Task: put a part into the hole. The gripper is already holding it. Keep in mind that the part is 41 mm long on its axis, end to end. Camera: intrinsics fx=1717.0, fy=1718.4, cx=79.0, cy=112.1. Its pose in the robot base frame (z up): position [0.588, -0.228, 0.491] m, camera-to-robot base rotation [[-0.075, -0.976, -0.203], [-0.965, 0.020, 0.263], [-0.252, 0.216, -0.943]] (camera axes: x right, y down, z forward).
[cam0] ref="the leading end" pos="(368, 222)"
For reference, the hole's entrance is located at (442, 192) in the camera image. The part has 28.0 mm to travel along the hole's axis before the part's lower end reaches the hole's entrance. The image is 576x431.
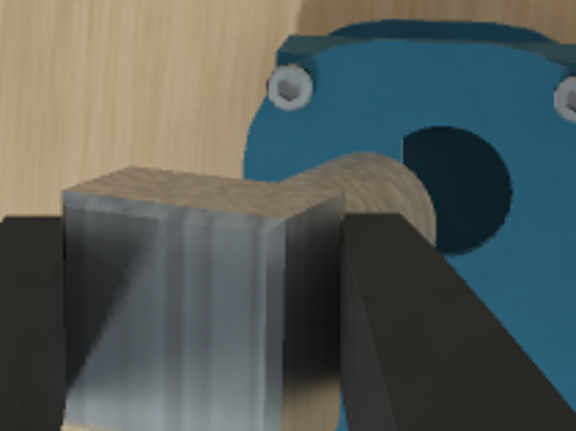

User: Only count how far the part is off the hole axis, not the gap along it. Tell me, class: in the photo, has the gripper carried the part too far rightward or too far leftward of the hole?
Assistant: It has carried it too far leftward.
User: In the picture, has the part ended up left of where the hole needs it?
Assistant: Yes
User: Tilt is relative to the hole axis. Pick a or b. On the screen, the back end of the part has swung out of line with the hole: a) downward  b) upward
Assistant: b
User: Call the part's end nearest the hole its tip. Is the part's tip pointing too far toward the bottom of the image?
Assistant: Yes
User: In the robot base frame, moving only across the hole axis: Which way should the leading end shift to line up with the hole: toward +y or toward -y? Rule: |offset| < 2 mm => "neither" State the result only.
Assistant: -y
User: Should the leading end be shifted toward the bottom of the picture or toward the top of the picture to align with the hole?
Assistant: down
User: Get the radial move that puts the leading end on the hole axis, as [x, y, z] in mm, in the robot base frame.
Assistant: [-4.6, -5.5, 0.0]
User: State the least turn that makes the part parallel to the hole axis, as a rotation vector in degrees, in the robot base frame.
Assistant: [17, -4, 0]
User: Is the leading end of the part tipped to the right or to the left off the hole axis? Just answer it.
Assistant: right
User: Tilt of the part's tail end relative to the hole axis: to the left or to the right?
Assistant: left
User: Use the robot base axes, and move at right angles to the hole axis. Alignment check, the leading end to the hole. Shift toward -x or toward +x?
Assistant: -x
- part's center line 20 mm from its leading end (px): (280, 267)
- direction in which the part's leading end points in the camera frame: [0.52, -0.15, 0.84]
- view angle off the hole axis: 15°
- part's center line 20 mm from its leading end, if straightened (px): (346, 286)
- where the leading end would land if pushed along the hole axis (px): (391, 152)
